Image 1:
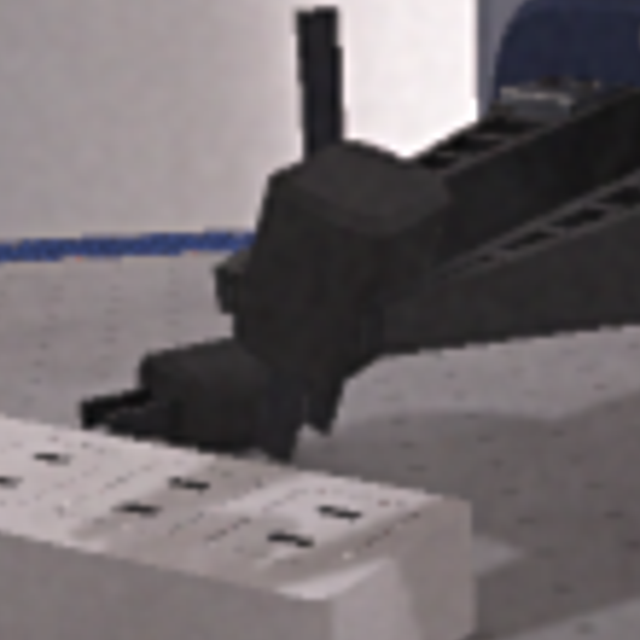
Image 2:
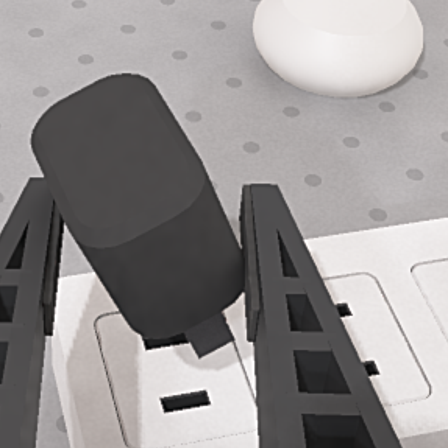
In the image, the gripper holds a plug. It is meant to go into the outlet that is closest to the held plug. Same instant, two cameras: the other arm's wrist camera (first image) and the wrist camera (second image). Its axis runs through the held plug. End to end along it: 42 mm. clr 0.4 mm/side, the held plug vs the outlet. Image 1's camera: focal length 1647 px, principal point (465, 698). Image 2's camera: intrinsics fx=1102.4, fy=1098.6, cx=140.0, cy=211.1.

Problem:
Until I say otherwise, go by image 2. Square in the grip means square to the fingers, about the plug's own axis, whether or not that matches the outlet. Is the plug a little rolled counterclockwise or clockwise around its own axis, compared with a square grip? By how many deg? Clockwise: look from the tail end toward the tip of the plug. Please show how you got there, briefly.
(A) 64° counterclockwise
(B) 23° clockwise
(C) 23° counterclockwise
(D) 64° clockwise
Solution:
Across its tip, its midline runs from (182, 326) to (218, 308)
Square in the fingers, that would run from (180, 320) to (219, 314)
So it's rolled about 23° counterclockwise
Answer: C
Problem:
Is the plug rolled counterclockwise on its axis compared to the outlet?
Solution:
Yes
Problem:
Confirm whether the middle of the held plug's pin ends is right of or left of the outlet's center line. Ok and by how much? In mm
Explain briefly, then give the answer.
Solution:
Tip at (200, 317), outlet at (175, 369)
Gap along the axis ≈ 12.8 mm
Pushed straight in, it lands at (194, 366)
Its miss has a component of 18.7 px right
Scale that way ≈ 6.09 px/mm
Offset = 18.7 / 6.09 = 3.1 mm
Answer: Right, 3.1 mm
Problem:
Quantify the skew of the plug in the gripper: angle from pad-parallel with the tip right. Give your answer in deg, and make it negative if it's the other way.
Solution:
20
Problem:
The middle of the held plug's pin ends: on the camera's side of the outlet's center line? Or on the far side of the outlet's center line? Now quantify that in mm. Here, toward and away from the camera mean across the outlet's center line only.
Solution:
Far side, 1.2 mm
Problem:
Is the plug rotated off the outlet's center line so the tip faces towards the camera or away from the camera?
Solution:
Away
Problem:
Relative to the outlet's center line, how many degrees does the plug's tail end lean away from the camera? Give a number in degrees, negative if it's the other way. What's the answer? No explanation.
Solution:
-7
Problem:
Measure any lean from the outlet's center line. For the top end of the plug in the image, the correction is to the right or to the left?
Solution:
right
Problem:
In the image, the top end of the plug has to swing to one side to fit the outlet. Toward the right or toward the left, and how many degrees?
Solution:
Toward the right, 20°
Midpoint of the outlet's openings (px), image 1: (314, 525)
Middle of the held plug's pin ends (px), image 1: (291, 441)
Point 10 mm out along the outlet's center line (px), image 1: (310, 462)
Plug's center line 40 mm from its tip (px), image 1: (362, 189)
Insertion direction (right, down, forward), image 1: [0.02, 0.89, 0.45]
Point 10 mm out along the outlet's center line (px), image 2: (179, 332)
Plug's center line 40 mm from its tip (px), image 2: (113, 155)
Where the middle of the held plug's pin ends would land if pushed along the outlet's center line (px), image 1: (296, 522)
